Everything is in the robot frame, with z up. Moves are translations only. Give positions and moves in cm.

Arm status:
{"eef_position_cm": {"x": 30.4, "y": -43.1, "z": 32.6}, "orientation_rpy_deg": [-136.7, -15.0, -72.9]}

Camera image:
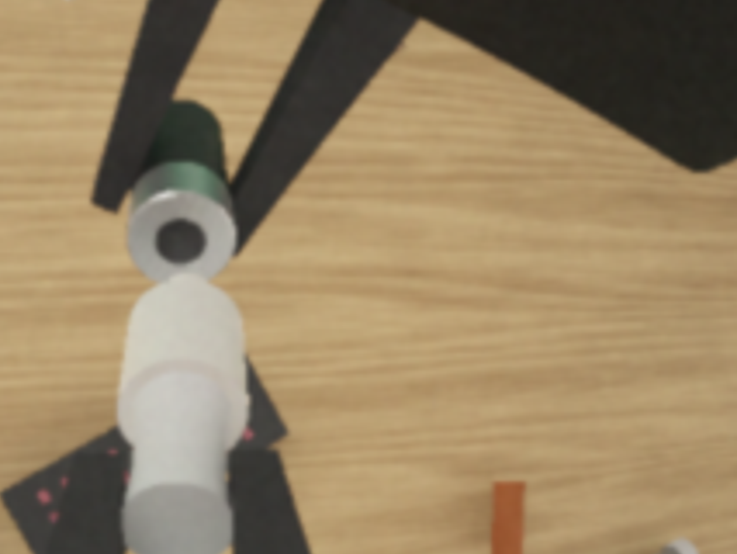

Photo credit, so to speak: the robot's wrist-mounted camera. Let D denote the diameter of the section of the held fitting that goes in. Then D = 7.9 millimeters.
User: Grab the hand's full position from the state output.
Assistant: {"x": 30.4, "y": -43.1, "z": 32.6}
